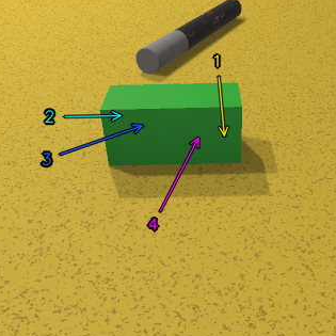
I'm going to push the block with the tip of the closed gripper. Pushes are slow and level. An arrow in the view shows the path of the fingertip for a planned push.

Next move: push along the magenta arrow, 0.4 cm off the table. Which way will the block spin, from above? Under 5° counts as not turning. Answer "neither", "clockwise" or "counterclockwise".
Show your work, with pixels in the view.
The push goes from [160, 211] to [198, 138].
In the view, it goes mostly up.
The center of mass is at [174, 123]. Projected to the push's height, it's at [175, 141].
The push's line passes right of the center of mass.
Pushing up, right of the center of mass, turns it counterclockwise.
Answer: counterclockwise
